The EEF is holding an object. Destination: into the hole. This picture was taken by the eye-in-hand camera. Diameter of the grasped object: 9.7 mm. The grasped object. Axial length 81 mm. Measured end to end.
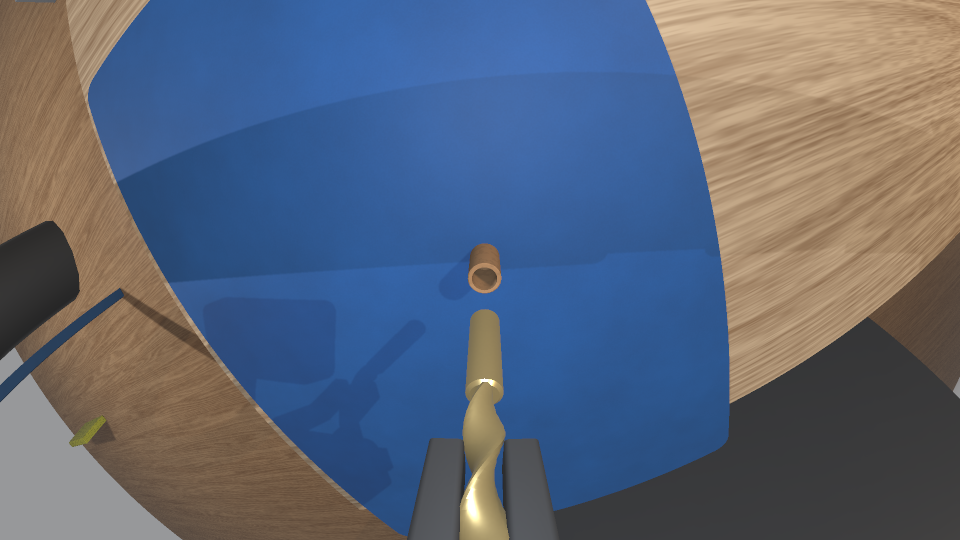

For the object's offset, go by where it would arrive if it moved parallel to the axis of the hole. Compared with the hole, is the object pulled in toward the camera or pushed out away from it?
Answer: Pushed out
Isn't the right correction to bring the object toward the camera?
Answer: Yes
